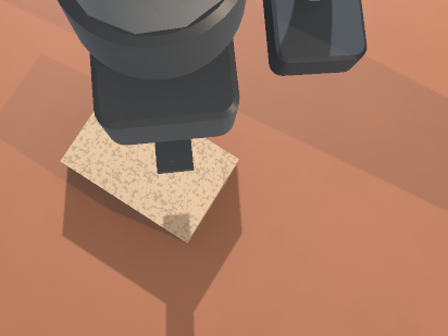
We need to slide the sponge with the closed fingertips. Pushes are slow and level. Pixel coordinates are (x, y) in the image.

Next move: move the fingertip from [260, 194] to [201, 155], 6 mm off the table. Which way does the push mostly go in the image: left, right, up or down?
left

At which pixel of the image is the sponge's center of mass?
[151, 162]

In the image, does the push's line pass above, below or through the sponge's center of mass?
Above it

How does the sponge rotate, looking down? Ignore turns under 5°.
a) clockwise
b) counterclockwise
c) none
b
